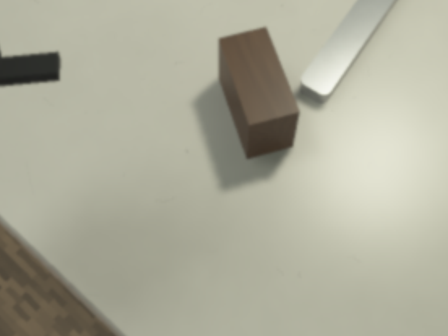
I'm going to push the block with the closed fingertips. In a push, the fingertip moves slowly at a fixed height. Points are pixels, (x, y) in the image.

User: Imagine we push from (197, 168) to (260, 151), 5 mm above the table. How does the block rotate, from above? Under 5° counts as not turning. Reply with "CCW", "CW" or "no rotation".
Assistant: CCW
